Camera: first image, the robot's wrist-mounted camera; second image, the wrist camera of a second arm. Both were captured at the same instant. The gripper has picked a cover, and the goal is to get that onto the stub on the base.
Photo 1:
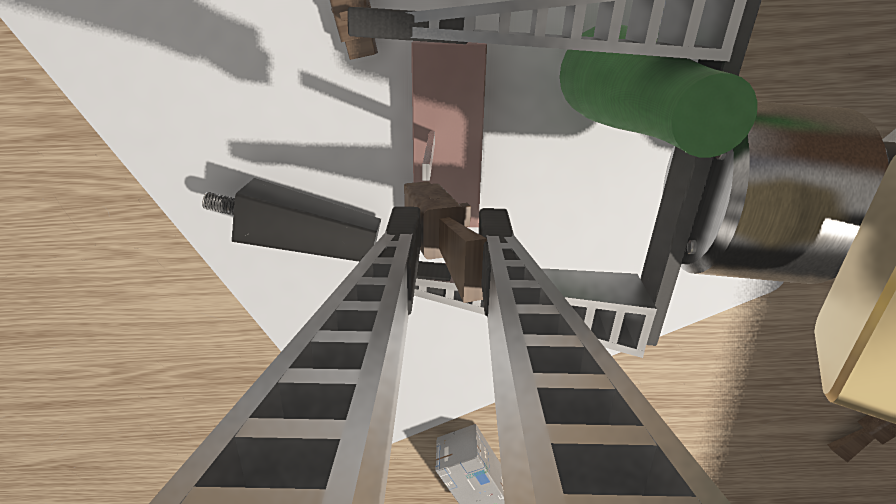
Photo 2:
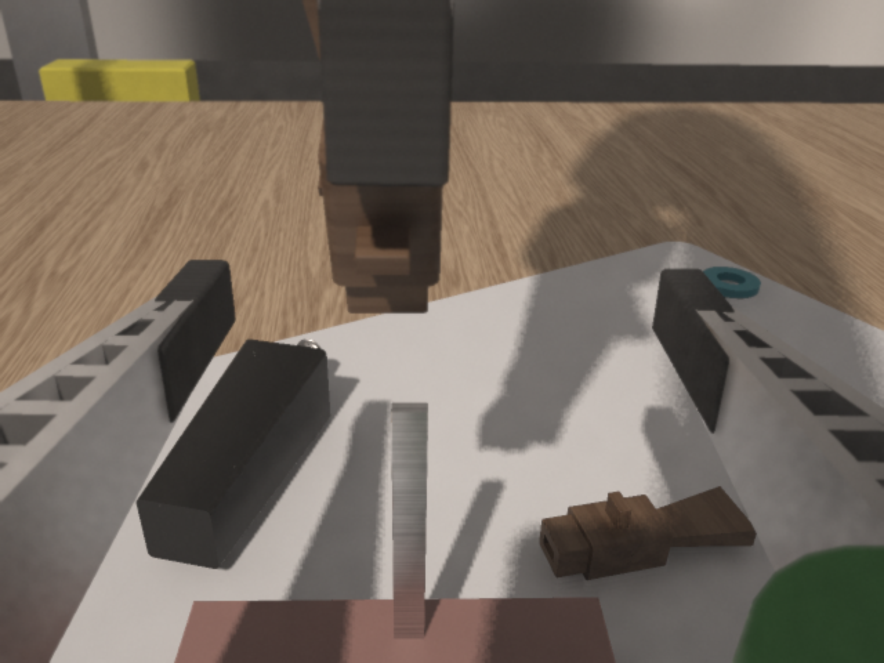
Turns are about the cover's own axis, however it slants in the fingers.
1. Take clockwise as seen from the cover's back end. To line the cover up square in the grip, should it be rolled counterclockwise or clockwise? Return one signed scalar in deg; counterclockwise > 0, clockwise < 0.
0
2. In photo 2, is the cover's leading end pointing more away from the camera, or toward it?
away
